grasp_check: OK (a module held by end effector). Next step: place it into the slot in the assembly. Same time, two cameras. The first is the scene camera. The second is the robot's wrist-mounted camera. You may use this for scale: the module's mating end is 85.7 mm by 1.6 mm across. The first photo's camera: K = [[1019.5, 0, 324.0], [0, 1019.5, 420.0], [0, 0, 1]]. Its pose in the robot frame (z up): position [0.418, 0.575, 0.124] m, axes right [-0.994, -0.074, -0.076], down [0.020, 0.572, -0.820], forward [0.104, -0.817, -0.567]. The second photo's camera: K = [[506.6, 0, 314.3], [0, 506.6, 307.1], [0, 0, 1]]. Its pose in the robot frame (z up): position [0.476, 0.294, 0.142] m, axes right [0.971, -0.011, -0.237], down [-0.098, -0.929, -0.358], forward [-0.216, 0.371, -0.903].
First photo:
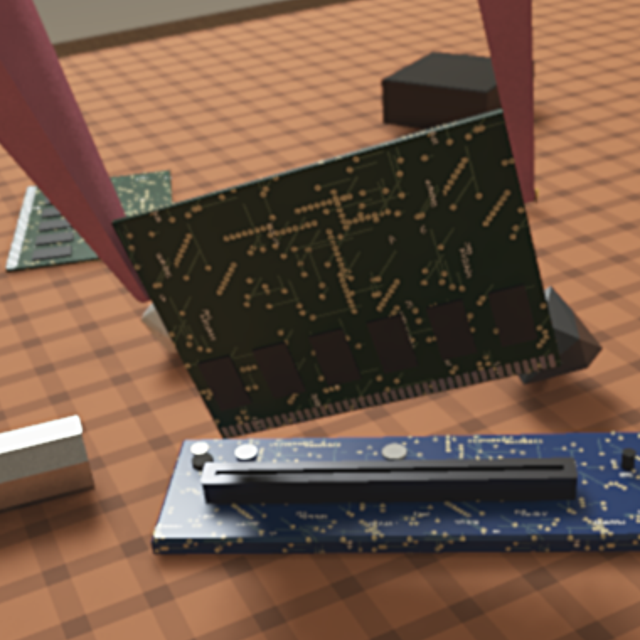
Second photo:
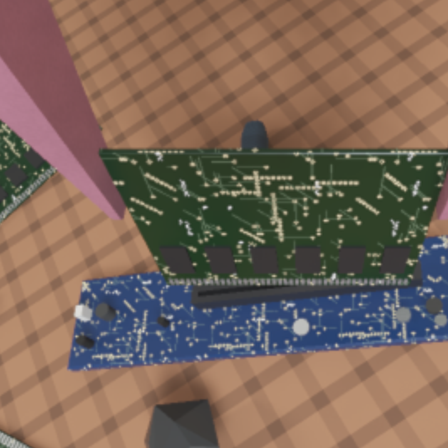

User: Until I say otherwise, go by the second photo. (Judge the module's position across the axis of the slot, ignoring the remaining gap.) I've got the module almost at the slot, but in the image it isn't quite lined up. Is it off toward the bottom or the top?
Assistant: bottom
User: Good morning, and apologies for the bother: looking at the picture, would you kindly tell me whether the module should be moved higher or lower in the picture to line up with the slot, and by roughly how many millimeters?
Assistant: Higher, by 7.0 mm
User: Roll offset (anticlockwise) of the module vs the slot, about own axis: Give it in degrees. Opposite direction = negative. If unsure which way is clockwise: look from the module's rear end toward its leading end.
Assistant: 0
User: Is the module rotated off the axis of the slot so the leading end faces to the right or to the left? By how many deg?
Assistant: left, 14°
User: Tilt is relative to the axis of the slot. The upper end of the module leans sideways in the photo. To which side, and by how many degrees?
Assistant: Right, 14°
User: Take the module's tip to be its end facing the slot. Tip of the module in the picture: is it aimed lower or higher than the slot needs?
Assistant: lower
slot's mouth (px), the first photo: (386, 470)
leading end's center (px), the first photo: (385, 402)
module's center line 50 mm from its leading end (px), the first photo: (320, 229)
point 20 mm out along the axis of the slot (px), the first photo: (382, 402)
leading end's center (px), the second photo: (288, 283)
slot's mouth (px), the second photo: (300, 282)
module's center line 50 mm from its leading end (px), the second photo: (279, 190)
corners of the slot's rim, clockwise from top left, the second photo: (201, 291), (409, 267), (409, 273), (200, 296)
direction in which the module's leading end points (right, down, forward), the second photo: [0.00, 0.45, 0.89]
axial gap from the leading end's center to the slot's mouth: 15.3 mm
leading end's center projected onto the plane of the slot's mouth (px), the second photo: (299, 299)
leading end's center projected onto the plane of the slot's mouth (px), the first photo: (388, 453)
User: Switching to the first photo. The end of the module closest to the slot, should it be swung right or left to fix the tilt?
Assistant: It should be swung left.
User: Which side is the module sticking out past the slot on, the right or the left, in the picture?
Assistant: right
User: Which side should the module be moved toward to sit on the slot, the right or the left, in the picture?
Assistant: left
